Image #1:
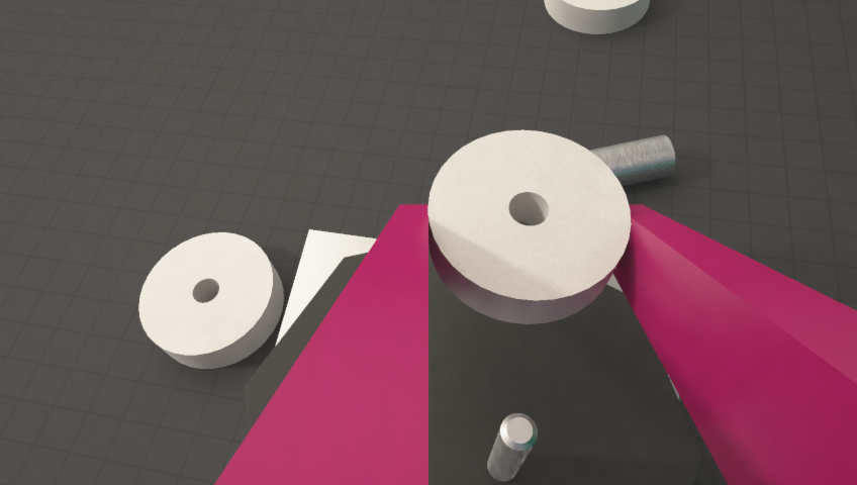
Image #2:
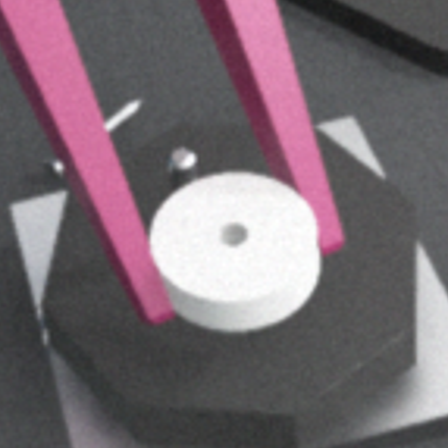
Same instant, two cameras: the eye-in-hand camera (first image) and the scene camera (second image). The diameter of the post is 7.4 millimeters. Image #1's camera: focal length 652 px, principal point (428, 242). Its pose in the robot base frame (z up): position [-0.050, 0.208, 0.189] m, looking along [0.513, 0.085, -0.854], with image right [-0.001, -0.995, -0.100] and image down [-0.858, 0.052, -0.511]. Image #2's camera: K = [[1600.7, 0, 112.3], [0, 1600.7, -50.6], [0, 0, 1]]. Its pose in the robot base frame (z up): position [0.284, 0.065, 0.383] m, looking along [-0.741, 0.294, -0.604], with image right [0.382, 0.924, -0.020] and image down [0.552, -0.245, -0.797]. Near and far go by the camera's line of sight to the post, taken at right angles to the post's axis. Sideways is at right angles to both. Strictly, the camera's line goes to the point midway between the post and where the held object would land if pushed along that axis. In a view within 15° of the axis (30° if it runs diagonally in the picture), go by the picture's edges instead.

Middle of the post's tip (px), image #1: (519, 430)
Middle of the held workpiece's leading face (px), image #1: (521, 237)
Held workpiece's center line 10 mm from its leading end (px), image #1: (527, 214)
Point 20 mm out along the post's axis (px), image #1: (534, 400)
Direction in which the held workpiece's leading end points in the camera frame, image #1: [0.00, 0.50, 0.87]
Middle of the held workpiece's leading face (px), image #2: (236, 265)
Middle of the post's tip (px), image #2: (180, 155)
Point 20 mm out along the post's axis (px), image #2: (174, 105)
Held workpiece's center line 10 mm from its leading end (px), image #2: (233, 240)
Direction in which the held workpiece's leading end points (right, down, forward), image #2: [0.12, 0.78, 0.62]
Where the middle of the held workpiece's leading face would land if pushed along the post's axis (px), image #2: (236, 265)
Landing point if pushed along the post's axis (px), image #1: (521, 238)
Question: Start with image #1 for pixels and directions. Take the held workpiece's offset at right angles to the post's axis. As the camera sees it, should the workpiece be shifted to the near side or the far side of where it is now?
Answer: the near side
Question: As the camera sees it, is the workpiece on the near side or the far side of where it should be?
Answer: the far side
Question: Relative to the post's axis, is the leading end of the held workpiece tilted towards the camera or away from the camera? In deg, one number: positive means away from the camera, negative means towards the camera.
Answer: 0
